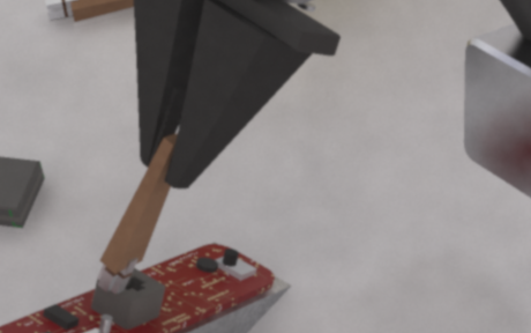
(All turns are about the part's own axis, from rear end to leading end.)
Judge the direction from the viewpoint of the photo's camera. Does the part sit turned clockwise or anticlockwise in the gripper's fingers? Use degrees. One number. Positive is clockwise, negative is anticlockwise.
-22.3
